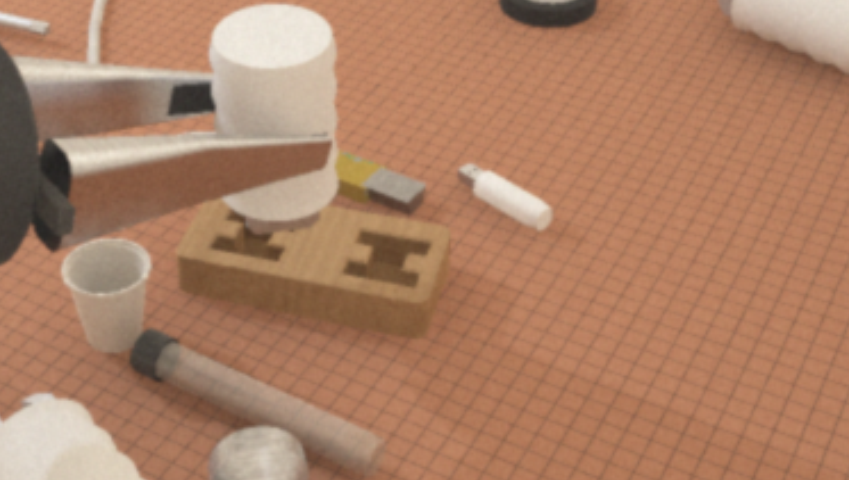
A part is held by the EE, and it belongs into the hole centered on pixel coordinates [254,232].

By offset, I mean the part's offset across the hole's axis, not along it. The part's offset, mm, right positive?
10.5 mm
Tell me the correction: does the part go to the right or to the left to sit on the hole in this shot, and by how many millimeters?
To the left, 10.5 millimeters
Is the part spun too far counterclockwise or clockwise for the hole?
Counterclockwise
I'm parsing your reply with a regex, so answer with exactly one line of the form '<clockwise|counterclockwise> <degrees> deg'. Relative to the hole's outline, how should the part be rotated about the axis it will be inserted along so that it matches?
clockwise 26.4 deg
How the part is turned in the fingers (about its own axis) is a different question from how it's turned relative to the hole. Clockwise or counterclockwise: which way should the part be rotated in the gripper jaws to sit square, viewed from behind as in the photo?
Counterclockwise
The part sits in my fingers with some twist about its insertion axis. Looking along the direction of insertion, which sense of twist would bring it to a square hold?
Counterclockwise
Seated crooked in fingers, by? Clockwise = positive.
+26.0°
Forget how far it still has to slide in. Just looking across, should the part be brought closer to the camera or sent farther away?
farther away
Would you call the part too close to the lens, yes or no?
Yes
